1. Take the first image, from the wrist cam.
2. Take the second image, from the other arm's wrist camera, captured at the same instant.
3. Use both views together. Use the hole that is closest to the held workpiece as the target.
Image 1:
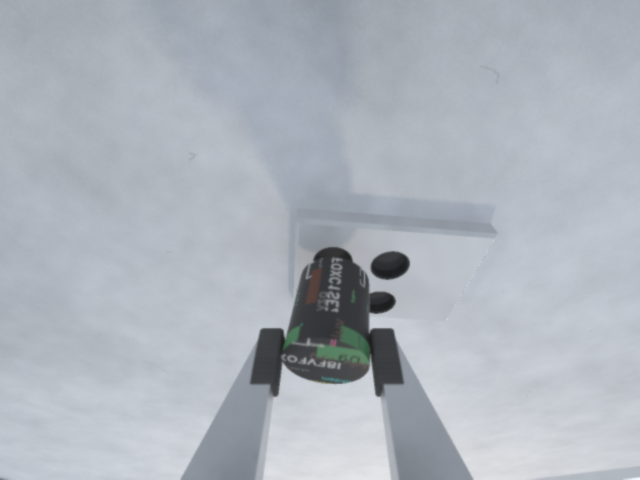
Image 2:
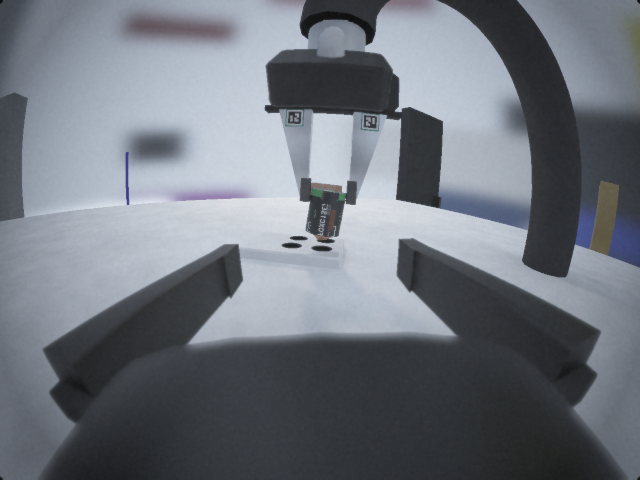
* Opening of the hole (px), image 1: (332, 262)
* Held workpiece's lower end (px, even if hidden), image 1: (335, 273)
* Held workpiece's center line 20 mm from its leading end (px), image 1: (332, 304)
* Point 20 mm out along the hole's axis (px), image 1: (333, 289)
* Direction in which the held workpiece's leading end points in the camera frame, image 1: [0.11, -0.64, 0.76]
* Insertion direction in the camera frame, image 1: [0.00, -0.64, 0.77]
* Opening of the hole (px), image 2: (321, 248)
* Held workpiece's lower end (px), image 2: (321, 238)
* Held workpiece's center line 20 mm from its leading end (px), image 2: (324, 219)
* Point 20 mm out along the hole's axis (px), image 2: (322, 229)
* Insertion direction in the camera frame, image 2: [-0.06, 0.96, 0.26]
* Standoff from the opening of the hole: 11 mm
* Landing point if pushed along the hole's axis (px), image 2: (320, 249)
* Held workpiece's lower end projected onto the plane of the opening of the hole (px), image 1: (335, 258)
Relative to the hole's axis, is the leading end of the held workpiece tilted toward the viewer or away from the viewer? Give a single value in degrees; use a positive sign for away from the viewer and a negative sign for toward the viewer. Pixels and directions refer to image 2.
0
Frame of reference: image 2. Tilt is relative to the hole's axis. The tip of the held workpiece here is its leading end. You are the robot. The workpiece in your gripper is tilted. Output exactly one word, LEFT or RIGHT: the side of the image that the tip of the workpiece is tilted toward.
LEFT
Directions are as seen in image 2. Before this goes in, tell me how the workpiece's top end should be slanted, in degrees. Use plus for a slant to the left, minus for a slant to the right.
+6°
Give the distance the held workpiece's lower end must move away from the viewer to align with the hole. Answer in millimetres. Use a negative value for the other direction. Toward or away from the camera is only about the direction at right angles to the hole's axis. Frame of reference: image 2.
2
